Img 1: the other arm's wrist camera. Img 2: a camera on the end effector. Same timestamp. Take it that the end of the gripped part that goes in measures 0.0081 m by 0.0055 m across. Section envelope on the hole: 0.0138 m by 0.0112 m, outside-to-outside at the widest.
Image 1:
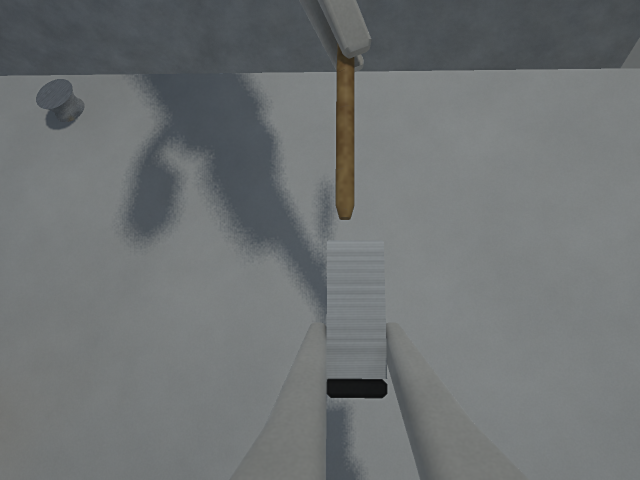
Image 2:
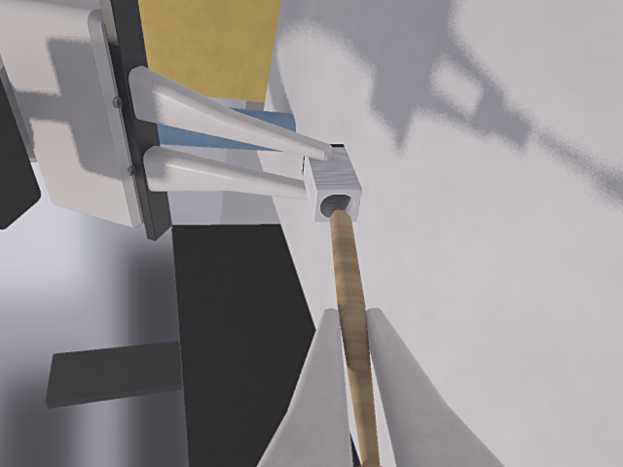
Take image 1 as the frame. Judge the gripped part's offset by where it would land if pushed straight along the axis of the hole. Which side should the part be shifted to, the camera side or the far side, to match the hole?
The far side, 1.0 mm.
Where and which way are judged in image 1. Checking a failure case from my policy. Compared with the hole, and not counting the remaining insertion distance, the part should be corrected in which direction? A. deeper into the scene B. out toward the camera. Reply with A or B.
A
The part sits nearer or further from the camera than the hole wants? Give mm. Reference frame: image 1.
Nearer, 1.0 mm.
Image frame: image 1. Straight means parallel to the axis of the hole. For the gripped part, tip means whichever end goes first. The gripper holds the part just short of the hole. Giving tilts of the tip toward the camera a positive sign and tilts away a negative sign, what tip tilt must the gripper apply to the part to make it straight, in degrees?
+6°
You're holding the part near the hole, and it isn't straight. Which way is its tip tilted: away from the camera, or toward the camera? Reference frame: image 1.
away
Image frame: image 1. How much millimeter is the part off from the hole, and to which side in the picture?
2.6 mm to the left
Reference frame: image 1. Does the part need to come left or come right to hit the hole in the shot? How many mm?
Right, 2.6 mm
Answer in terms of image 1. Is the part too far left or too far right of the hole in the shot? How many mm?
Left, 2.6 mm
